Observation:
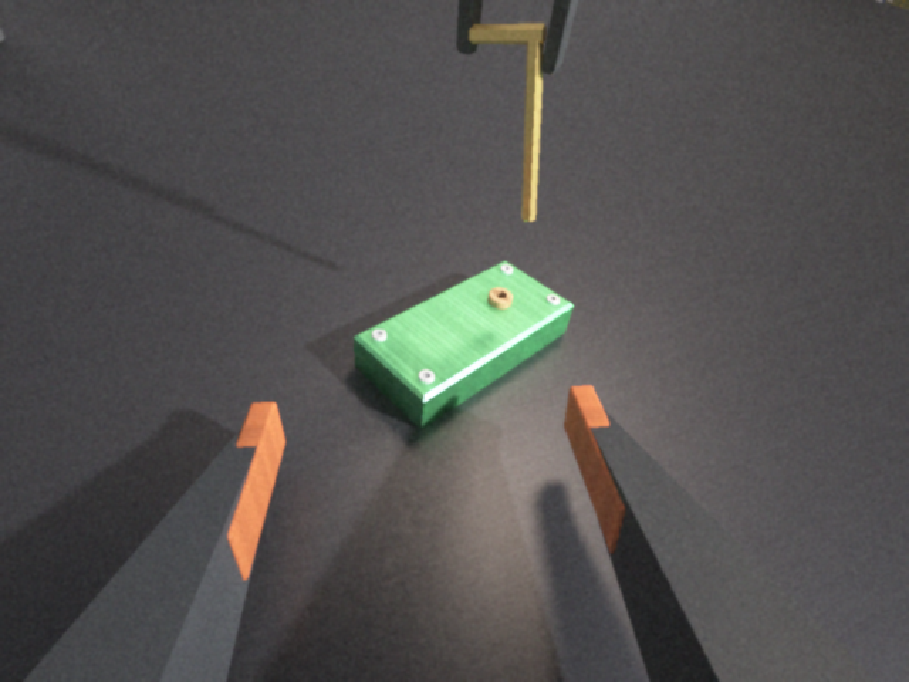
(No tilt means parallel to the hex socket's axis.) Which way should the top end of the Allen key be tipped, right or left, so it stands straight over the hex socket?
It should be tipped right.

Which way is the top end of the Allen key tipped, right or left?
It's tipped left.

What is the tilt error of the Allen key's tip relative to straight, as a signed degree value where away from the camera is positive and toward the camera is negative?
-6°

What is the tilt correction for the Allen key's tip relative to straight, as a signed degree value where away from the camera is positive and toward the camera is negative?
+6°

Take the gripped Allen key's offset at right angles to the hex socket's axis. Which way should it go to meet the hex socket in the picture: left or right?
Left
